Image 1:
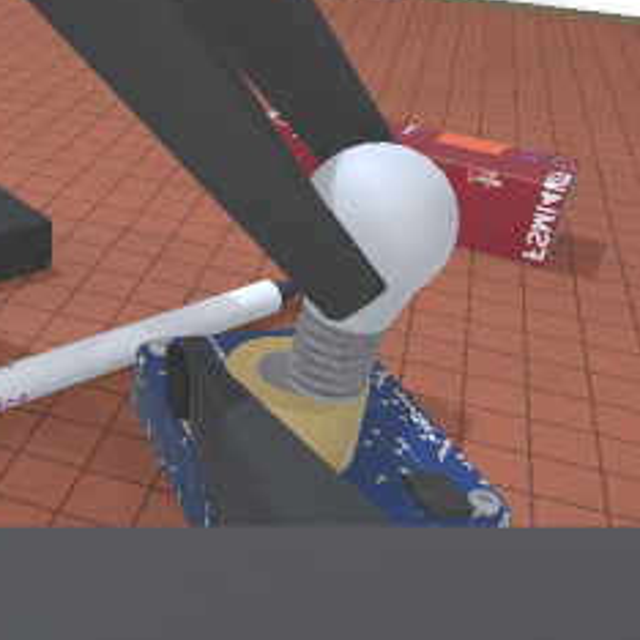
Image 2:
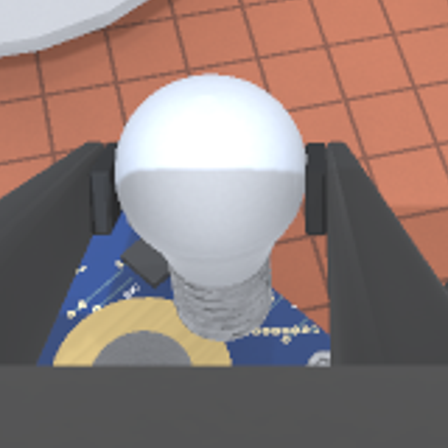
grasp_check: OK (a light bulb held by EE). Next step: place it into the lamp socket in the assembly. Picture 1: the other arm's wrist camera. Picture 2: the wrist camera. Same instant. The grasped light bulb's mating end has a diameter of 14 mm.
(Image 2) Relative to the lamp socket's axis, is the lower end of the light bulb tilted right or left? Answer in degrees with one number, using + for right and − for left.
1

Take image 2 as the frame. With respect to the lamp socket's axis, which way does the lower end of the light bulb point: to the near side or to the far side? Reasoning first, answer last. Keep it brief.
If it were straight, the light bulb would be seen about 28° from end-on
It's seen about 34° from end-on
Its rear end leans 34 - 28 = 6° to the far side, so its lower end points to the near side
Answer: Near side

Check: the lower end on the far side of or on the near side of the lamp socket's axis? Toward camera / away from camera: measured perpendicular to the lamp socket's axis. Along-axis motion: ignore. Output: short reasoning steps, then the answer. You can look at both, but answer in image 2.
Image 2: lower end at [223, 301], lamp socket at [141, 377]
Image 1: lower end at [323, 381], lamp socket at [297, 372]
Let g be the gap along the axis, d the offset away from image 2's camera, and s the offset to the right in image 2
s ≈ 12.6 mm
In image 2 it looks 8.2 mm out along the axis: 0.43 g + 0.9 d - 0.08 s = 8.2
In image 1 it looks -0.7 mm out along the axis: 0.86 g - 0.09 d - 0.51 s = -0.7
Solving: g = 7.4 mm, d = 6.7 mm
Answer: Far side
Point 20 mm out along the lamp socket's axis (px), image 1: [316, 273]
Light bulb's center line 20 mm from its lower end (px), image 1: [357, 275]
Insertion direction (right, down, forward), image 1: [-0.05, 0.86, 0.51]
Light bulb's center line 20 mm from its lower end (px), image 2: [215, 215]
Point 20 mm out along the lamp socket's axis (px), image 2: [130, 311]
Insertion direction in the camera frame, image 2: [-0.04, 0.58, 0.81]
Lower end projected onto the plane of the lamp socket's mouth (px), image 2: [224, 325]
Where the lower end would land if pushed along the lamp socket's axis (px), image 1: [315, 417]
